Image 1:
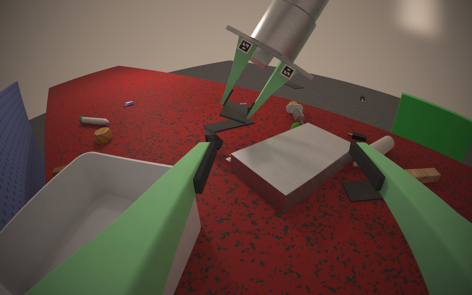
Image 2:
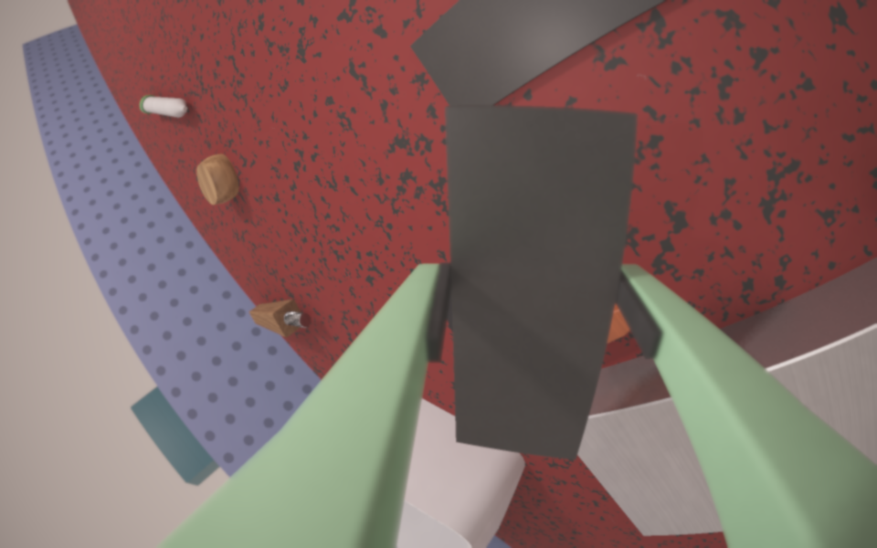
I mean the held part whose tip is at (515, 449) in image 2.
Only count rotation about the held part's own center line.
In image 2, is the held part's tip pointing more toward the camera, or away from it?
away

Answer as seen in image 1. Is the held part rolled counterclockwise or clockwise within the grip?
counterclockwise

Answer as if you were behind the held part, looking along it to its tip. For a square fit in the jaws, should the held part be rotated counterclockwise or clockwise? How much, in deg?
12 degrees counterclockwise

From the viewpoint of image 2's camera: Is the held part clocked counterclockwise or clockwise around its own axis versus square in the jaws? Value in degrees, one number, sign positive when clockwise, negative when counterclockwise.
12

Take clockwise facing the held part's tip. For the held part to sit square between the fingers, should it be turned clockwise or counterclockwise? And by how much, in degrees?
12 degrees clockwise
